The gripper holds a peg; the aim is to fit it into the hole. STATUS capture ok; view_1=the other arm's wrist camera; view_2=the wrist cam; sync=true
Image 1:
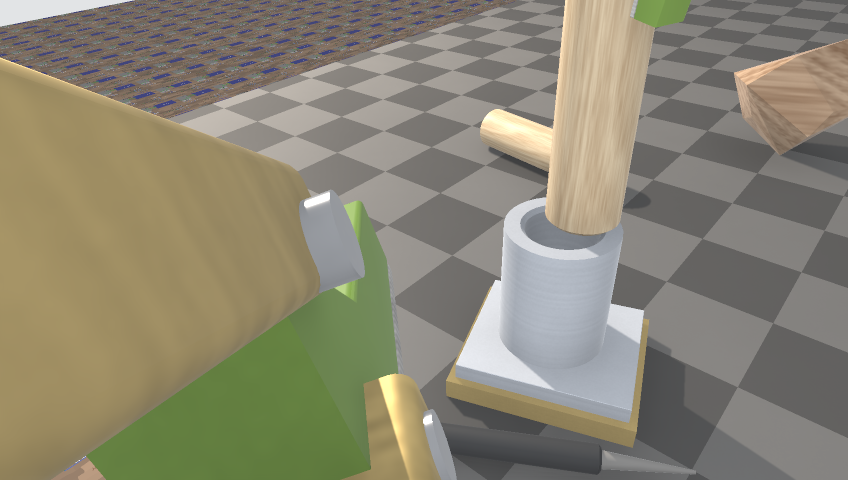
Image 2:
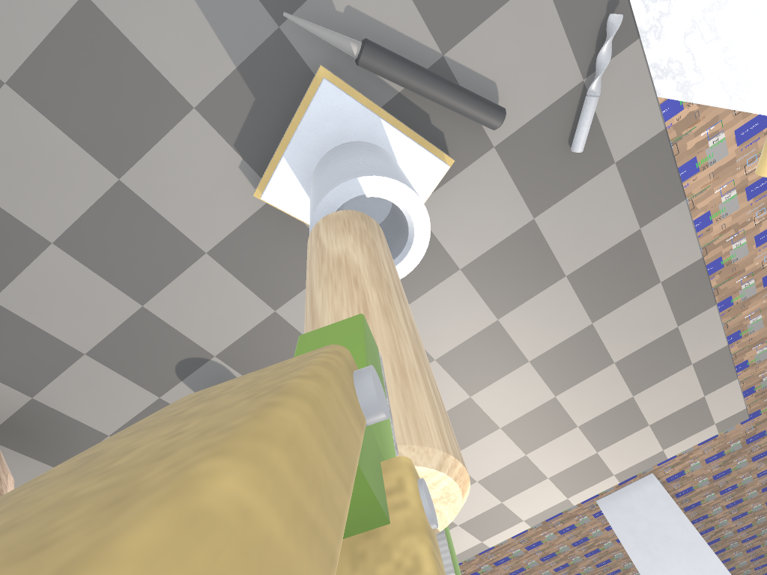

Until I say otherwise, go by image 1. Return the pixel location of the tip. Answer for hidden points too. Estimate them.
(581, 218)
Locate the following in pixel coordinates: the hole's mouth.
(562, 225)
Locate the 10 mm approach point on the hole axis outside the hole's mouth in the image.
(565, 203)
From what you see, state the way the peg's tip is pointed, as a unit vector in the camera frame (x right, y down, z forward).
[0.03, 0.83, 0.56]
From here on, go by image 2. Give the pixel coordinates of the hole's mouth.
(371, 236)
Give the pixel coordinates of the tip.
(346, 244)
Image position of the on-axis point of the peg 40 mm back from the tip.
(356, 305)
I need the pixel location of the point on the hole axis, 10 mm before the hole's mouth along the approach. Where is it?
(374, 248)
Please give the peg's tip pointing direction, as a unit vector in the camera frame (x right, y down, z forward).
[-0.14, -0.52, 0.84]
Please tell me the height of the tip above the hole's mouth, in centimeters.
0.0 cm
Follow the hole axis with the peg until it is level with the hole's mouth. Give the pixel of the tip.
(346, 244)
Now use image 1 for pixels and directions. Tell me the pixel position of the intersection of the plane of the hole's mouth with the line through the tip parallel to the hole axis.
(581, 219)
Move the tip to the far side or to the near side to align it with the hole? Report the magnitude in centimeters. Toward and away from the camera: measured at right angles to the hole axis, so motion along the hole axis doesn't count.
near side, 0.7 cm
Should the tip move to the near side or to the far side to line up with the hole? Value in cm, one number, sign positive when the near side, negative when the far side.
0.7
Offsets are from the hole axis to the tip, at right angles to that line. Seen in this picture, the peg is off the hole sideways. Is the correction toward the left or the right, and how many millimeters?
Toward the left, 7 mm
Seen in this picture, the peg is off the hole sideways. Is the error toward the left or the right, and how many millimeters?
Toward the right, 7 mm
